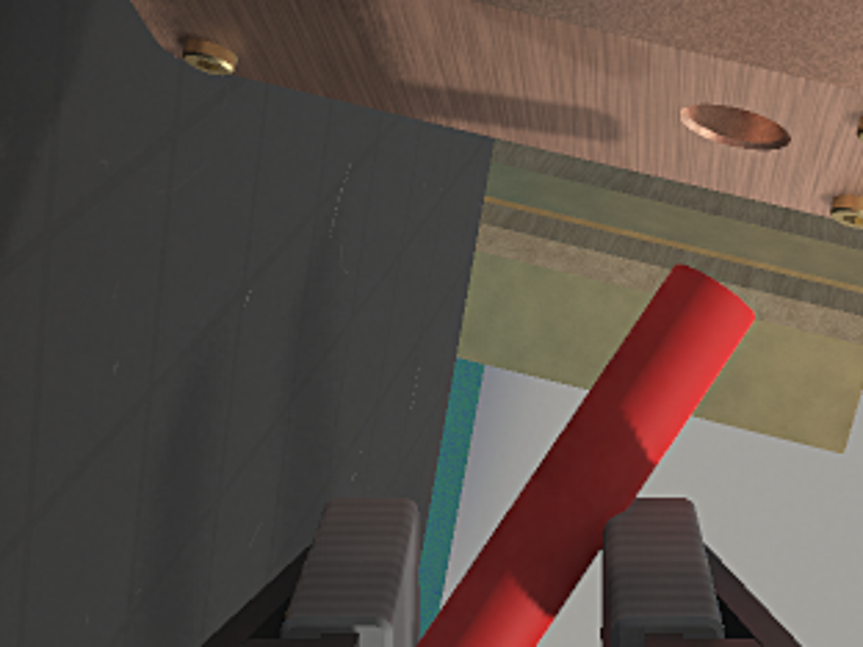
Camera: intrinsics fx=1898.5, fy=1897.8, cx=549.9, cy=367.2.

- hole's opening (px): (735, 127)
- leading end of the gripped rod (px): (714, 292)
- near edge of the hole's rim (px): (739, 110)
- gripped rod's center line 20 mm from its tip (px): (578, 494)
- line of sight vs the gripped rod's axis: 78°
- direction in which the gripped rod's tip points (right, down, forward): [0.56, -0.82, 0.13]
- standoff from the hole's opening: 13.1 mm
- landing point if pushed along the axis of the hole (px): (752, 143)
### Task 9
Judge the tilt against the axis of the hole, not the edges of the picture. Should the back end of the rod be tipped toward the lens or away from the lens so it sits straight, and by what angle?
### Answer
Toward the lens, 2°
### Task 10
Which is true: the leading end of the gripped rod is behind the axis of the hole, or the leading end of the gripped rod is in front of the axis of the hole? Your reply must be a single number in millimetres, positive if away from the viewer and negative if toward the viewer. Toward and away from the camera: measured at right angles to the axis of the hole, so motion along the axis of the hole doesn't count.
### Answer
2.7
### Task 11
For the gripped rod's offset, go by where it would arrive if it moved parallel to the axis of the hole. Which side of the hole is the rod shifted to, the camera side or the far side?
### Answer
The far side, 2.7 mm.
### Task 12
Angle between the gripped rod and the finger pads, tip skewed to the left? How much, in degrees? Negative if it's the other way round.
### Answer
-34
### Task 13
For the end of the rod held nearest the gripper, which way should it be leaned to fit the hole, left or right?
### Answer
right
